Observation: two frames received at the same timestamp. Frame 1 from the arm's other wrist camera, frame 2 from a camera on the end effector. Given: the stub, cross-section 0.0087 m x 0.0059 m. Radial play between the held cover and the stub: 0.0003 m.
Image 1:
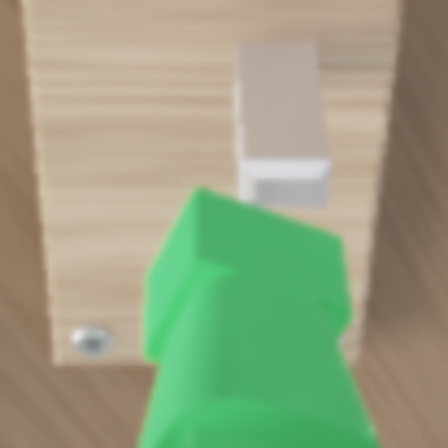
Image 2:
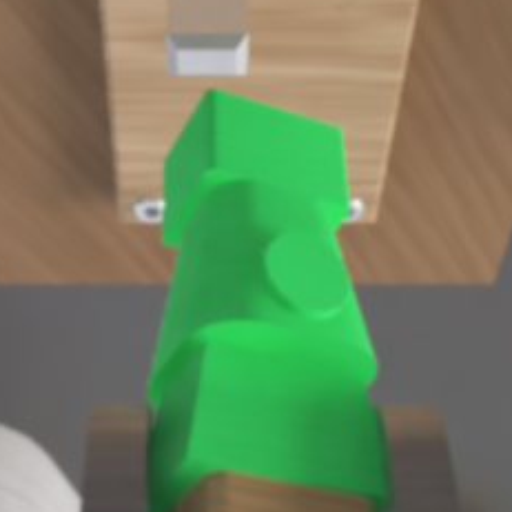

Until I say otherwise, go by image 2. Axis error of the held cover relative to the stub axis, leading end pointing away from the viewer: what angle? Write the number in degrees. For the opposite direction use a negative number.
0
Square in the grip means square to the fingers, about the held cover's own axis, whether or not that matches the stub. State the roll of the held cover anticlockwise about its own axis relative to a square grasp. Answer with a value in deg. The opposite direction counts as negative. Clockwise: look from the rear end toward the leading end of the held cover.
-23
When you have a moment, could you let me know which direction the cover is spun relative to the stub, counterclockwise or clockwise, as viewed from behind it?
Clockwise
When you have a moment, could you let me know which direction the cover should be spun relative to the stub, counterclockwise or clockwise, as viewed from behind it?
Counterclockwise
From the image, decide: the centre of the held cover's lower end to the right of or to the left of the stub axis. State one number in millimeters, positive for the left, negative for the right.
-4.5
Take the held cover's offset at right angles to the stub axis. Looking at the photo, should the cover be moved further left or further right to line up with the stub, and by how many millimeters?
Further left, 4.5 mm
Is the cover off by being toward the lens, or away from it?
Away from the lens, 1.0 mm.
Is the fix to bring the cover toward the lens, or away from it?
Toward the lens, 1.0 mm.
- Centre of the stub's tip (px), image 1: (285,192)
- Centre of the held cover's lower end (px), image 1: (243,258)
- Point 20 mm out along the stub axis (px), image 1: (297,327)
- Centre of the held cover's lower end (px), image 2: (251,145)
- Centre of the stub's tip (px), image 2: (207,62)
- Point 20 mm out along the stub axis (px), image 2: (207,206)
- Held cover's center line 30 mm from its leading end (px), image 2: (260,399)
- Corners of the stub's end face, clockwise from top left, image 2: (177,49), (236,49), (235,74), (178,74)
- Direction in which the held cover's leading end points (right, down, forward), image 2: [0.00, -0.82, 0.58]
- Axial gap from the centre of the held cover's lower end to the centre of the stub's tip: 11.3 mm
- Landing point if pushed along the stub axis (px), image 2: (248,67)
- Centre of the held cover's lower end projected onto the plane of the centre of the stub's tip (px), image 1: (239,185)
